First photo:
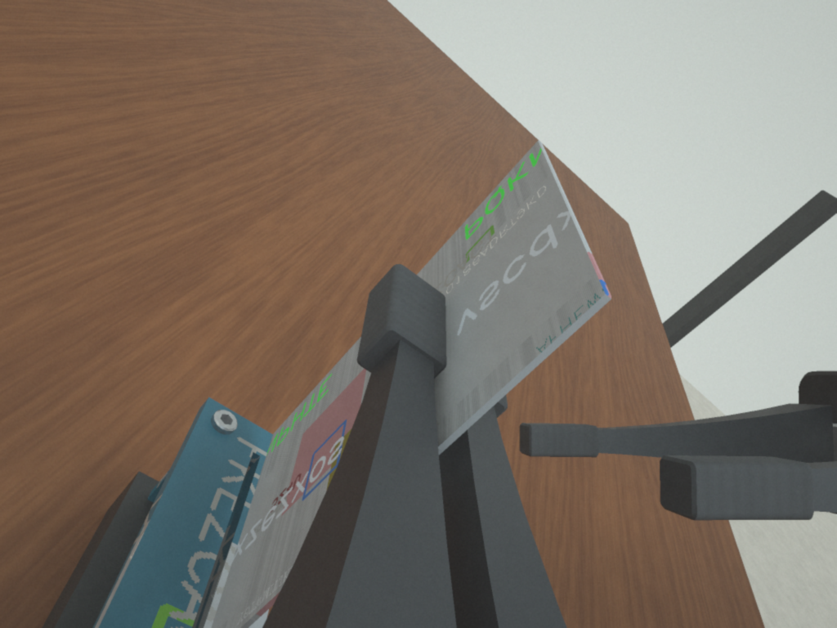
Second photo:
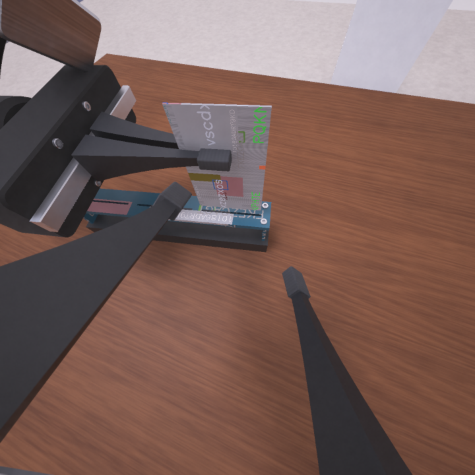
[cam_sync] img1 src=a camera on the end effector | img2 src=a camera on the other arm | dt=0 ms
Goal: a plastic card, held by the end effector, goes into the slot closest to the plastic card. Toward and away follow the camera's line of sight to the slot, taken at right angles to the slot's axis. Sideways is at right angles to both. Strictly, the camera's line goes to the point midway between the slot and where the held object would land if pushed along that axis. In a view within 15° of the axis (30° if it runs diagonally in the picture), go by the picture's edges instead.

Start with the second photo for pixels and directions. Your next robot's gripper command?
It's lined up and straight, so guide it straight in.
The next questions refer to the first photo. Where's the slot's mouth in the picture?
[223, 551]
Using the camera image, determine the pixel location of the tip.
[244, 530]
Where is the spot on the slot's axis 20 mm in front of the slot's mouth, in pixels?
[278, 496]
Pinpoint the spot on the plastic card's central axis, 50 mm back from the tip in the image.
[405, 364]
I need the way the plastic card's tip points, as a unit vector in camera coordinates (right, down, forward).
[-0.62, 0.66, 0.42]
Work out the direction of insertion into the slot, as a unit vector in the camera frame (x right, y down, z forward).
[-0.63, 0.66, 0.41]
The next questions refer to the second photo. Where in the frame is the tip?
[230, 207]
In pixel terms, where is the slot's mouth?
[230, 212]
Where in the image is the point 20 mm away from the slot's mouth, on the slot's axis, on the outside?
[228, 199]
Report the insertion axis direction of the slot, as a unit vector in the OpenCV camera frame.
[0.05, 0.44, 0.90]
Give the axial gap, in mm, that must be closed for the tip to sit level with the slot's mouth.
7.9 mm
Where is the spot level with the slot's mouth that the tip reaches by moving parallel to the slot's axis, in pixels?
[230, 212]
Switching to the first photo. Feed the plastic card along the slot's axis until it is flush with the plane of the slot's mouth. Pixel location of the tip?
[223, 551]
